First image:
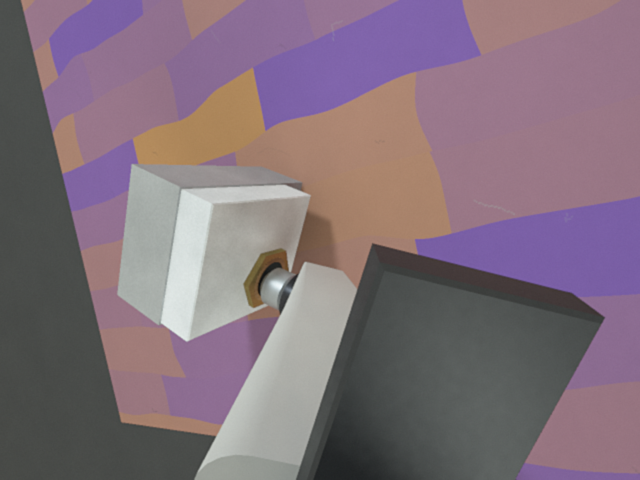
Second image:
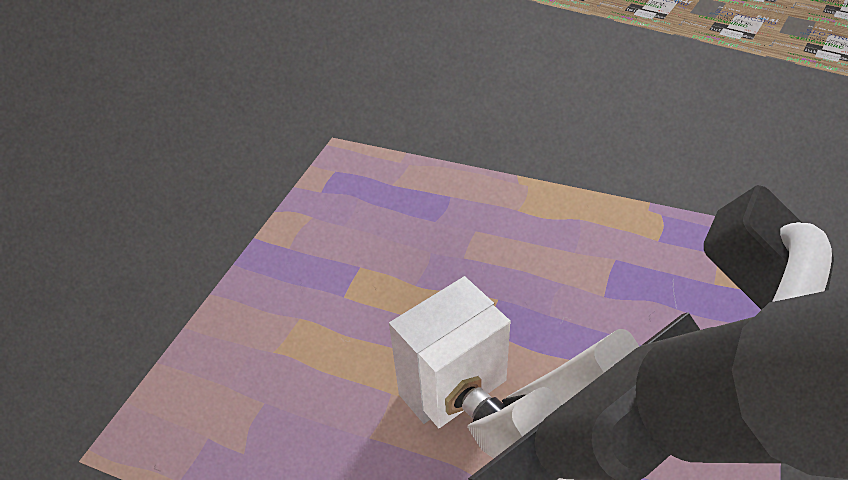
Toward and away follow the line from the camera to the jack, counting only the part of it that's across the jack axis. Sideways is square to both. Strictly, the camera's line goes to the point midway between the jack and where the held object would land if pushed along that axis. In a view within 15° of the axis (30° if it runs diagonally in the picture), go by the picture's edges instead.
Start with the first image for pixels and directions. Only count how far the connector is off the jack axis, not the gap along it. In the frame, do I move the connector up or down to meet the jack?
up
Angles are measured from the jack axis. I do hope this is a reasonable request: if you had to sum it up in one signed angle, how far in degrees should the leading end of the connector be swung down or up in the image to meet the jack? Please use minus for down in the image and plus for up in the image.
+3°
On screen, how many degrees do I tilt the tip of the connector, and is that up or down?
3°, up
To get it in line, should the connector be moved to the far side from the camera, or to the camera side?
To the far side from the camera, 5.0 mm.
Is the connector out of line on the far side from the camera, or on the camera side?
On the camera side, 5.0 mm.
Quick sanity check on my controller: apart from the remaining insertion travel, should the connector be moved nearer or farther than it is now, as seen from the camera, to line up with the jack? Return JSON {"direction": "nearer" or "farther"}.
{"direction": "farther"}
